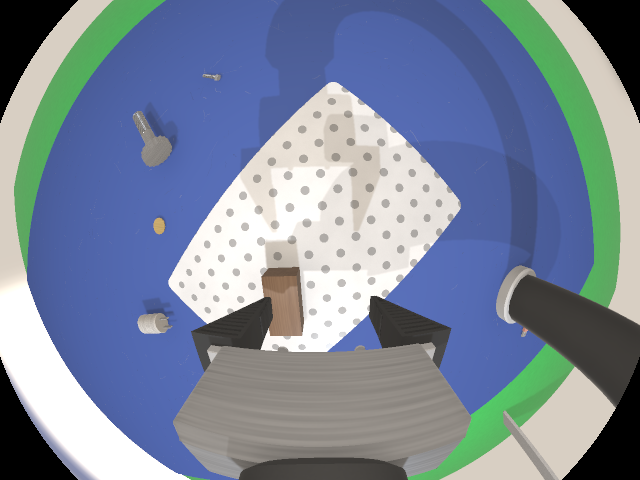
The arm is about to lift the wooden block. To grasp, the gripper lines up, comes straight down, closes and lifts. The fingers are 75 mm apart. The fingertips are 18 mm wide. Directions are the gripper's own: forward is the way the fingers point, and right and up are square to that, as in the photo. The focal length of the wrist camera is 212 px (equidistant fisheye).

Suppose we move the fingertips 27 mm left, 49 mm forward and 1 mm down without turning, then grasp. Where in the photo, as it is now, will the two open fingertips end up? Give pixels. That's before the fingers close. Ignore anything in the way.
[256, 286] and [331, 287]

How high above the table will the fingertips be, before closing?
17 mm

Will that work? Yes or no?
Yes
